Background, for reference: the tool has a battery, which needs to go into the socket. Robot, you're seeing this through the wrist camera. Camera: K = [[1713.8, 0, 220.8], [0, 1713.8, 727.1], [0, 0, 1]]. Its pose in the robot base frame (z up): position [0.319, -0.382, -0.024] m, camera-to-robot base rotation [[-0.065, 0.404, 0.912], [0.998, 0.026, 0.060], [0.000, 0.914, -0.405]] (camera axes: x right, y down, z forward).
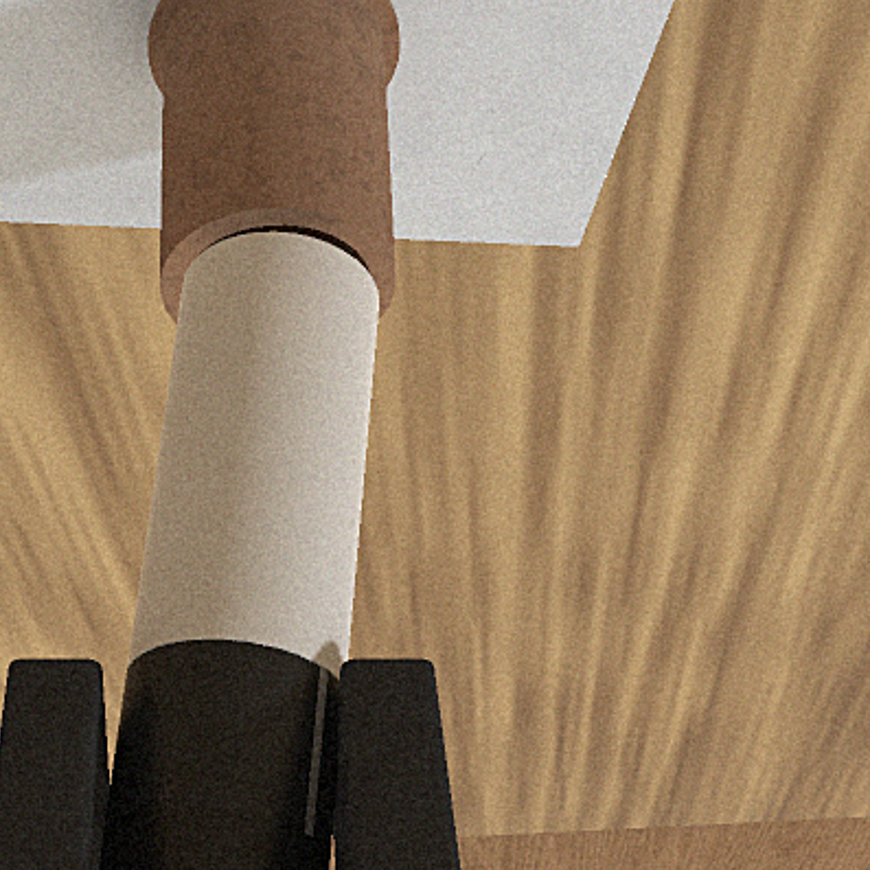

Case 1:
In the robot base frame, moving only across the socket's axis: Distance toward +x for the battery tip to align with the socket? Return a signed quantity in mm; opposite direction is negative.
12.8
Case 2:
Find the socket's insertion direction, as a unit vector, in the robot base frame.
[0.00, 0.00, -1.00]
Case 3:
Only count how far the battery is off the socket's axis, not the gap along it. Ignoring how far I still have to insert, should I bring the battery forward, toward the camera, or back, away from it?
I should bring it back.
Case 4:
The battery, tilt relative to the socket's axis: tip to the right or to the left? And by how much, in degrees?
6 deg right
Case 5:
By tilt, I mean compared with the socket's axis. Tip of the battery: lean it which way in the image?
Left
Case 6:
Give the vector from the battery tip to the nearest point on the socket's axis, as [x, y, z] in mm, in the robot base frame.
[12.8, 1.0, 0.0]
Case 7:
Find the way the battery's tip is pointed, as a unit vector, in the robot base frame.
[-0.01, 0.11, -0.99]
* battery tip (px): [280, 295]
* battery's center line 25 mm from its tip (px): [257, 496]
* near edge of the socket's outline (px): [276, 225]
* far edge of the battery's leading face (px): [281, 354]
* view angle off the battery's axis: 52 deg
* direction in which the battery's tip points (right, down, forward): [0.11, -0.91, 0.40]
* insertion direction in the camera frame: [0.00, -0.91, 0.41]
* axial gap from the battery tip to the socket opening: 11.1 mm
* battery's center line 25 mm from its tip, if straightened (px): [284, 496]
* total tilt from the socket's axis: 6 deg
